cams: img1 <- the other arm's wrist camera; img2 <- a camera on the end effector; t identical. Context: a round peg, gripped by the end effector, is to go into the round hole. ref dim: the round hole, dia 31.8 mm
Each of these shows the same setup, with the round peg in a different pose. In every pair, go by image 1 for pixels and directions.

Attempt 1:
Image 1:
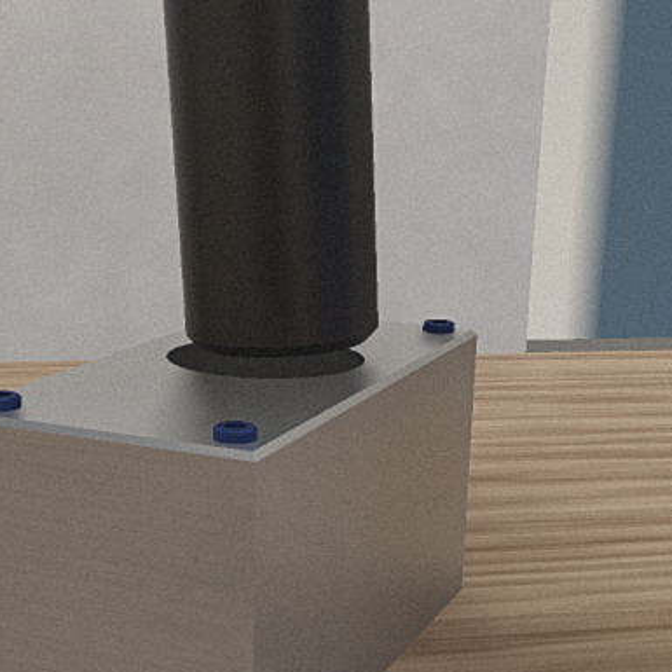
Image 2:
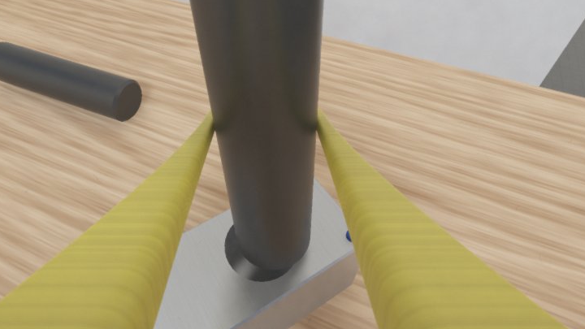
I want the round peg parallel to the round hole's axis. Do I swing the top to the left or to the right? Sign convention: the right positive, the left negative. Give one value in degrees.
4
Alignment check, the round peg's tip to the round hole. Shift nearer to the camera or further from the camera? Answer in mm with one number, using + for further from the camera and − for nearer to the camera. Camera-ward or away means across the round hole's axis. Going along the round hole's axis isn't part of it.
-5
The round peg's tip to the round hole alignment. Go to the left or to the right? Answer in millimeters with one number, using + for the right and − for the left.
-3

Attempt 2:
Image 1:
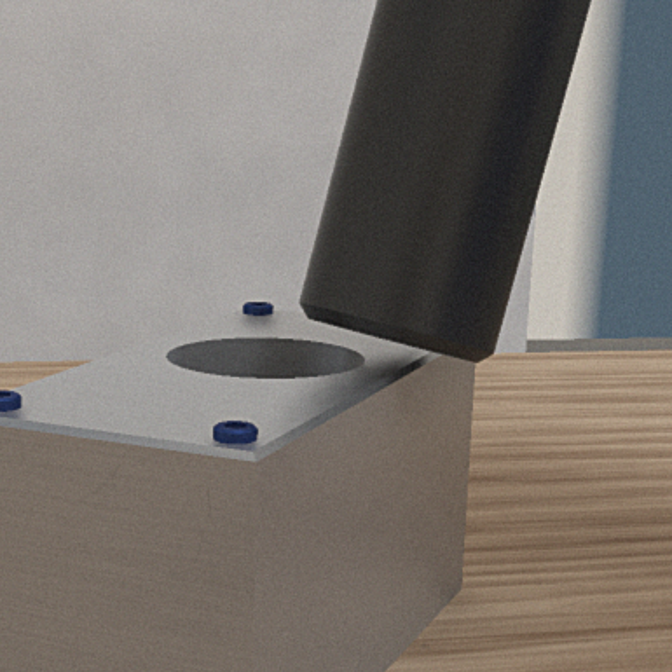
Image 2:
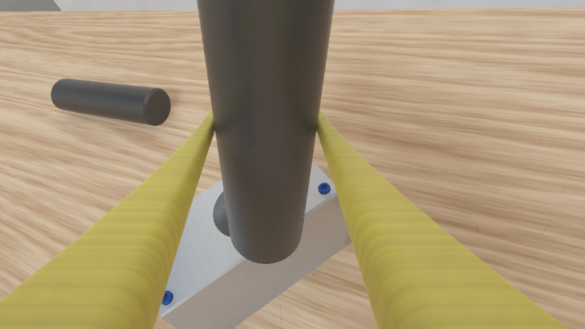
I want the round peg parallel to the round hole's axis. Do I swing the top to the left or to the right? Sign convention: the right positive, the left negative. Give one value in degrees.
-13
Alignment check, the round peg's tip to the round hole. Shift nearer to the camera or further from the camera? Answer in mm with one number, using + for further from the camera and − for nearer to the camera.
5
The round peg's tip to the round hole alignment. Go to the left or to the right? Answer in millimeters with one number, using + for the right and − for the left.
-20

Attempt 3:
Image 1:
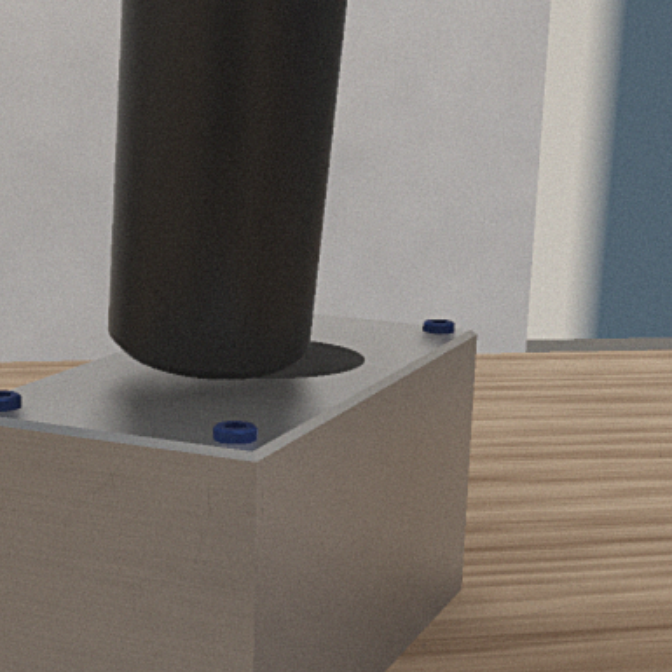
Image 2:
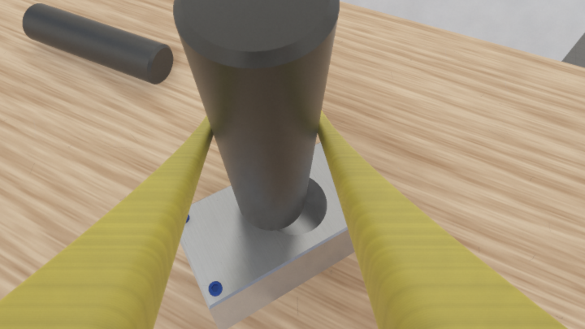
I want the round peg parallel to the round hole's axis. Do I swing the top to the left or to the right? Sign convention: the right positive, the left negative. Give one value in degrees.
-4
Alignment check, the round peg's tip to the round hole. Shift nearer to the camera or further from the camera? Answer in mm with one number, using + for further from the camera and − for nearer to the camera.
5
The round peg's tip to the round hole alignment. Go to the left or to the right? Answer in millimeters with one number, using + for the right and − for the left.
9

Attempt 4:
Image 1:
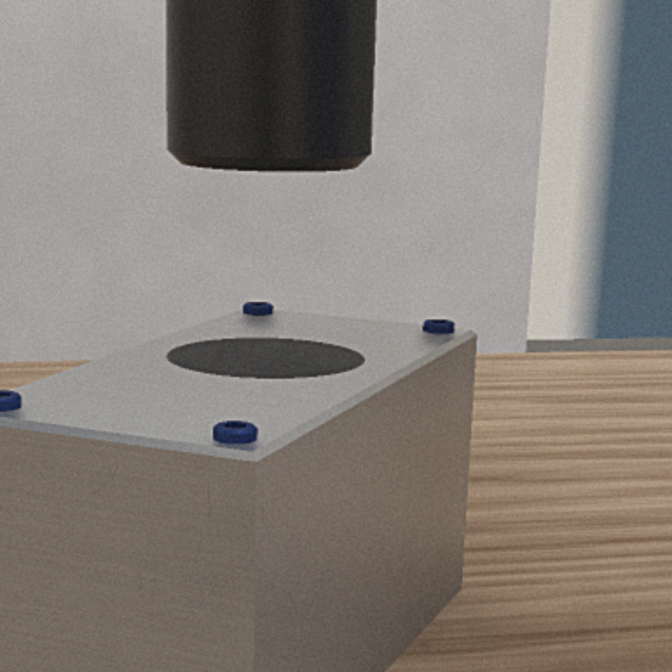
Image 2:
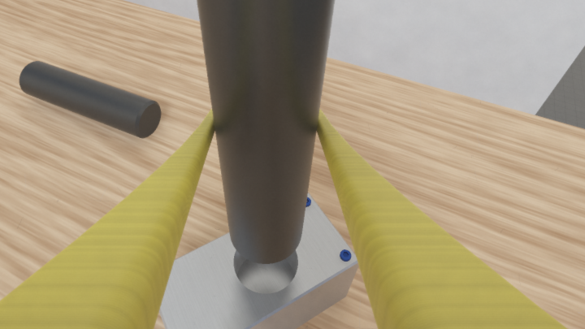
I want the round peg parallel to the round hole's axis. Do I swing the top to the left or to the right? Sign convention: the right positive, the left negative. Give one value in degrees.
0
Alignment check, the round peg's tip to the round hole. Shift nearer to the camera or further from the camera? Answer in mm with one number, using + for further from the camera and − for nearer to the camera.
0
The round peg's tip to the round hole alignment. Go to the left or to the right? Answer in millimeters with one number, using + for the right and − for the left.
0

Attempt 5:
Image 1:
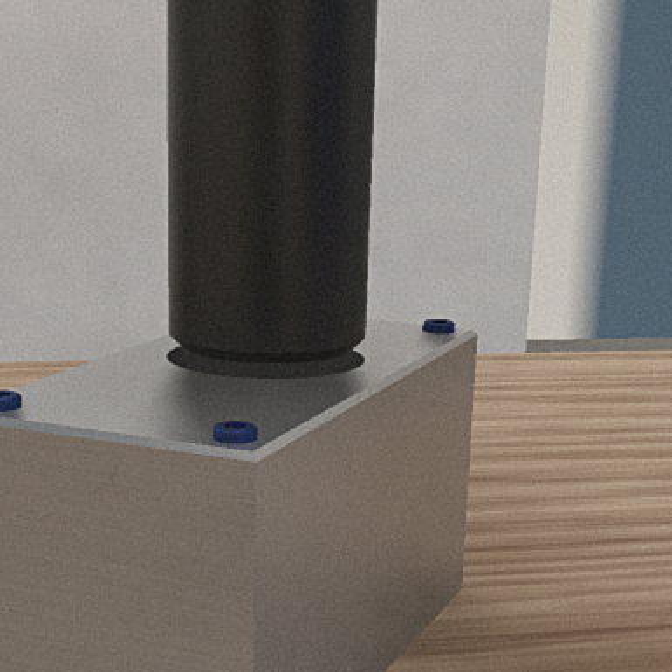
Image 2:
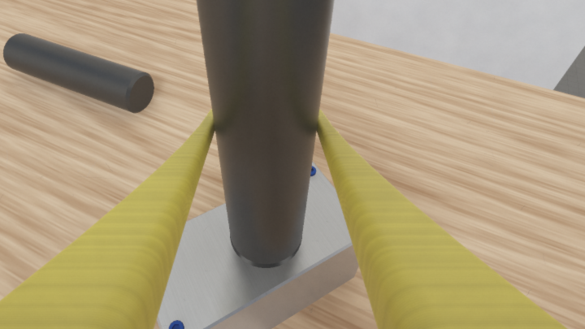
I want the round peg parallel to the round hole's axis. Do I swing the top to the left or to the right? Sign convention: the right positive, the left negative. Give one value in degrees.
0
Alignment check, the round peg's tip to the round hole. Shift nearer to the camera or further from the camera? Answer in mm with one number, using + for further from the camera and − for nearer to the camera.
0
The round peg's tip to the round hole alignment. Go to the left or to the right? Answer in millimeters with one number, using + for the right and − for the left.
0

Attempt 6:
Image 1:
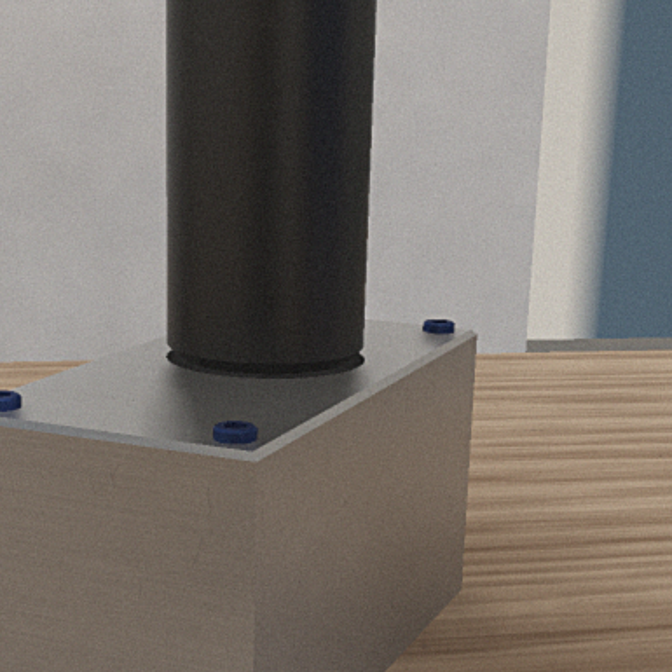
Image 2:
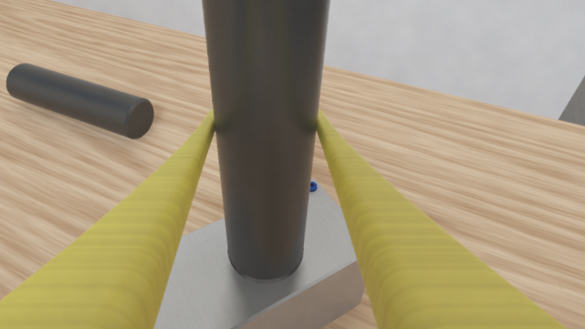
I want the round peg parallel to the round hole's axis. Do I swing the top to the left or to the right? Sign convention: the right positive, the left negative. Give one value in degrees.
0
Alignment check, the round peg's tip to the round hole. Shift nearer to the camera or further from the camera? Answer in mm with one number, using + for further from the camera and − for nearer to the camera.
0
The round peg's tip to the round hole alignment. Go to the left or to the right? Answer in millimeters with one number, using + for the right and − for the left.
0
